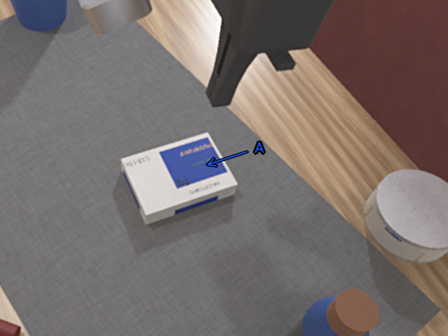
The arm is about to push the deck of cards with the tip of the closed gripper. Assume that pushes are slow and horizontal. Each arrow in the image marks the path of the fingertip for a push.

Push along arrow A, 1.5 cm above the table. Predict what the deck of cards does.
It slides along with almost no turn.
